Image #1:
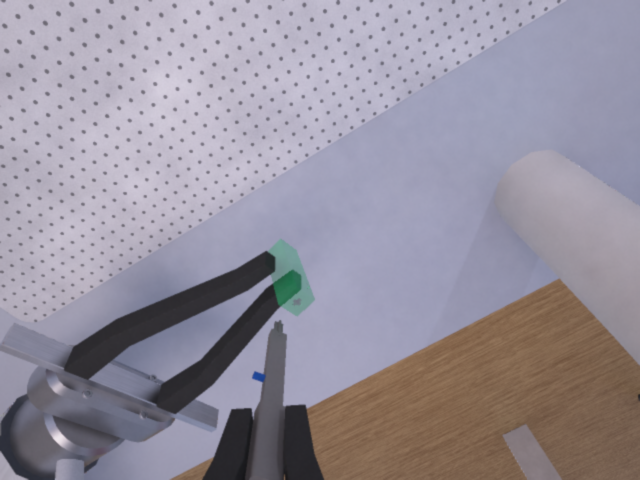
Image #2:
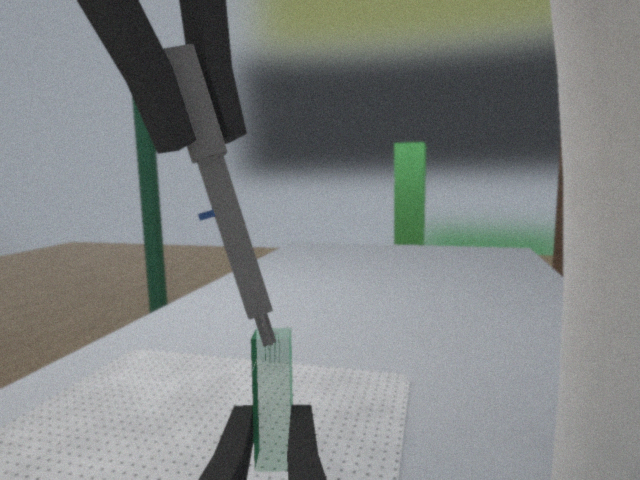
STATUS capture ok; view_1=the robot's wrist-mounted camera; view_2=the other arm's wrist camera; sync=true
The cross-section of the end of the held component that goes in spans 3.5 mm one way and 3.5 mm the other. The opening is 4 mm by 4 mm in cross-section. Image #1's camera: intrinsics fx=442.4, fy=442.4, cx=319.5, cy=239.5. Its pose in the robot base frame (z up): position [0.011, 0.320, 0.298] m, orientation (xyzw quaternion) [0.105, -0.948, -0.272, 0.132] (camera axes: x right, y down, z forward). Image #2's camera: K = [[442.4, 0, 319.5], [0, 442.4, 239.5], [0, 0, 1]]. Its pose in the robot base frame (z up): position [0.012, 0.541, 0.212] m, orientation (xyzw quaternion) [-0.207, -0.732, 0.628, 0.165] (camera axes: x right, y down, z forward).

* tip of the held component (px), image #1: [278, 323]
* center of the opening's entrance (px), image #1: [297, 302]
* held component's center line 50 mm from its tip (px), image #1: [270, 410]
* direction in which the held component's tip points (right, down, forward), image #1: [-0.04, -0.34, 0.94]
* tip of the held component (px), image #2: [269, 344]
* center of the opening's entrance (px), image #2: [271, 333]
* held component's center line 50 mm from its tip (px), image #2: [210, 158]
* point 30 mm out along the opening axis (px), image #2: [269, 229]
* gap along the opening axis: 0.7 mm
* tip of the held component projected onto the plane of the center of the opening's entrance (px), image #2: [269, 346]
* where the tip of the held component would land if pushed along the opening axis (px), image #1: [278, 322]

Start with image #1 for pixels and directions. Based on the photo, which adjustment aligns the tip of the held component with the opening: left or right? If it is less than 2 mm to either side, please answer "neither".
right

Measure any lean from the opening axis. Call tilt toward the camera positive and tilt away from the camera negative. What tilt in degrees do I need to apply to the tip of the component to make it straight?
+13°

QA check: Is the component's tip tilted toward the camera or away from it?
The tip is tilted 13° away from the camera.

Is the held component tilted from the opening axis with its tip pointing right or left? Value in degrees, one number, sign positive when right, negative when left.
9

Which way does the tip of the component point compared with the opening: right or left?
Right

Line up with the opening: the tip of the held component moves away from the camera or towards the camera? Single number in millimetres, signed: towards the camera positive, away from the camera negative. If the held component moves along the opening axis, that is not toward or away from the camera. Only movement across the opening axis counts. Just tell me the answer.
7.2

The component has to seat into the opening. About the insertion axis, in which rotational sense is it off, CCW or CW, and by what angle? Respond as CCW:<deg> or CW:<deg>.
CCW:19

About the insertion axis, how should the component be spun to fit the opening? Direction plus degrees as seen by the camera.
CW 19°

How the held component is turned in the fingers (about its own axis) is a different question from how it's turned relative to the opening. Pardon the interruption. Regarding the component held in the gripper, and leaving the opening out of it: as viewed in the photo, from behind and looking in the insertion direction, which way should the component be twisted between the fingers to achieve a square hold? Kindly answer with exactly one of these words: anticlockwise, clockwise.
anticlockwise

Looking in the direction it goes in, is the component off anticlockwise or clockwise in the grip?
clockwise
